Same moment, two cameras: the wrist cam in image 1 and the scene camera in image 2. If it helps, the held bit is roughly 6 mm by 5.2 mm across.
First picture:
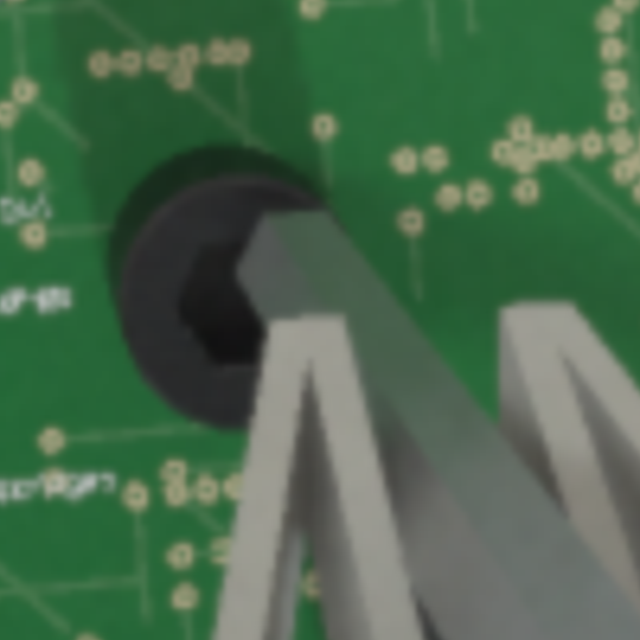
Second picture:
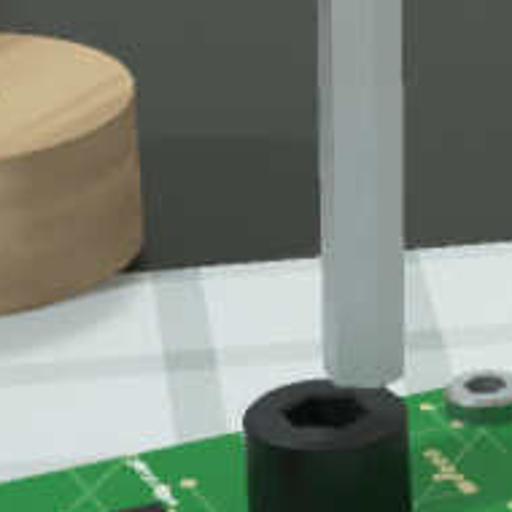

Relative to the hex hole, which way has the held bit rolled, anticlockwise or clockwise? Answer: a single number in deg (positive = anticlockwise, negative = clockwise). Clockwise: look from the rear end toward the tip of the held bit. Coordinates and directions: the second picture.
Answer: -2

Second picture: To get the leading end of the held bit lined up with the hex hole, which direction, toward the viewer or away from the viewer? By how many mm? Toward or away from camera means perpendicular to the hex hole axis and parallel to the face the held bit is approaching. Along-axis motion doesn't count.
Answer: 1.5 mm away

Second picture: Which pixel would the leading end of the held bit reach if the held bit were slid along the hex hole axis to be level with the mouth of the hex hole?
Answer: (365, 415)

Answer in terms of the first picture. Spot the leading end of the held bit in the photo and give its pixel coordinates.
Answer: (297, 268)

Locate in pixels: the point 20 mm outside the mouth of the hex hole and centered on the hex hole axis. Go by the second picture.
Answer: (312, 156)

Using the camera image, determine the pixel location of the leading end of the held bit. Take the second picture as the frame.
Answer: (363, 377)

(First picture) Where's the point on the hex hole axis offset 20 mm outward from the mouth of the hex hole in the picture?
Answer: (300, 418)

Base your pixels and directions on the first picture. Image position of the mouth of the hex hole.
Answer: (244, 305)

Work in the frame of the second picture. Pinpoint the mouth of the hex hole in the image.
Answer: (325, 409)

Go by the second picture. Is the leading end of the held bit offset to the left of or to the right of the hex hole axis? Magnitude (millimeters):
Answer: 2.9 mm right

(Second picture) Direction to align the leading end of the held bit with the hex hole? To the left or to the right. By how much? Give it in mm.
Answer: 2.9 mm left

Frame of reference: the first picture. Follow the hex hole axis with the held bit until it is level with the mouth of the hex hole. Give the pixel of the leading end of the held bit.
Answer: (289, 253)

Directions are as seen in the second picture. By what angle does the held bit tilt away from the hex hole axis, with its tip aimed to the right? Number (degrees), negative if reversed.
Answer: -2

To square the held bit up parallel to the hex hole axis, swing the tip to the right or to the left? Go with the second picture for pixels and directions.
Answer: Right

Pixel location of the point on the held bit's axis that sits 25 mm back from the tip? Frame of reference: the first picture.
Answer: (377, 388)

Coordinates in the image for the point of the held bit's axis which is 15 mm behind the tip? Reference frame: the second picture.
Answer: (361, 185)
